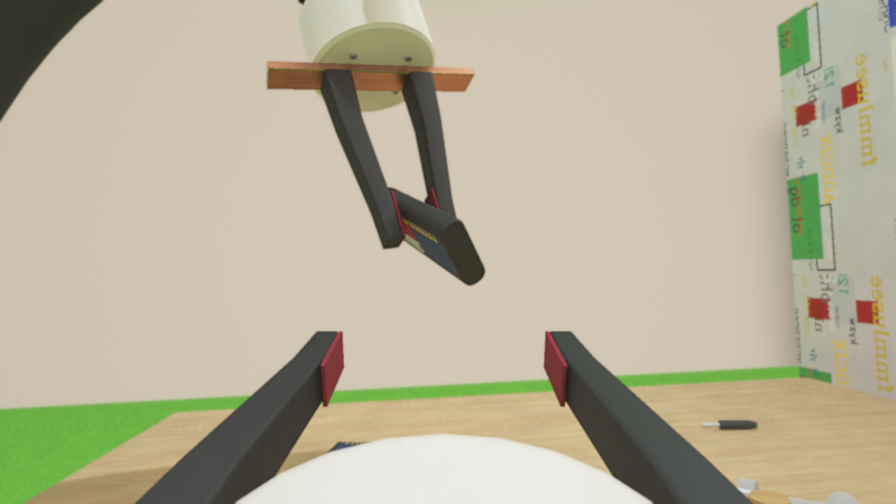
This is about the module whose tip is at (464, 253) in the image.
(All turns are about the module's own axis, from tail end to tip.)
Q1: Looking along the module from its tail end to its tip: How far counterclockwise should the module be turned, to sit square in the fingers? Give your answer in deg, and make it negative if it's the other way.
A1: 28
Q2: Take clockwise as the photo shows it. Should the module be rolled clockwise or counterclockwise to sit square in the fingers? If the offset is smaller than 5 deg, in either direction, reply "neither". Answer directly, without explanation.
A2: clockwise
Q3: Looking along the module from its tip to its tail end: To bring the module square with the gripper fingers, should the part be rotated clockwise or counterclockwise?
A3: clockwise
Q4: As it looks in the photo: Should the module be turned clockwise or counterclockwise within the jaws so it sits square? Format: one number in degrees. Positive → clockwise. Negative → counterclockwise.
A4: 28
